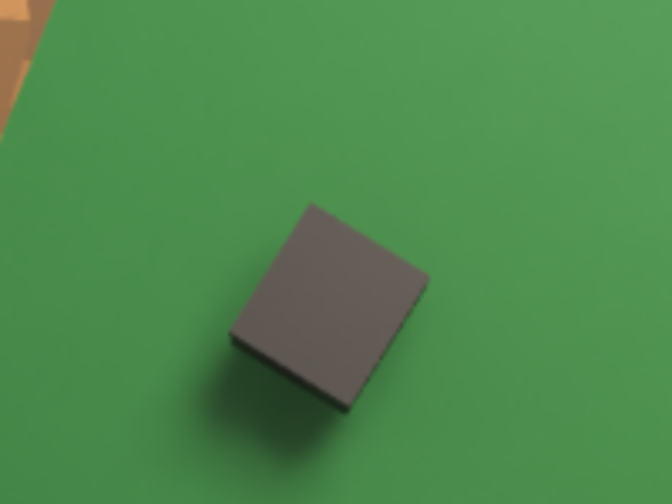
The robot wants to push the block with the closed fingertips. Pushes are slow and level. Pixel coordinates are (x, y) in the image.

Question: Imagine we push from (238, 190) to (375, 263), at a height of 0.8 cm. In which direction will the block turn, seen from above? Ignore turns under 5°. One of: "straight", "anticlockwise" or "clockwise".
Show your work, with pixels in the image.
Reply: In the image, it goes mostly right.
The center of mass is at (328, 310).
The push's line passes above the center of mass.
Pushing right, above the center of mass, turns it clockwise.
Answer: clockwise
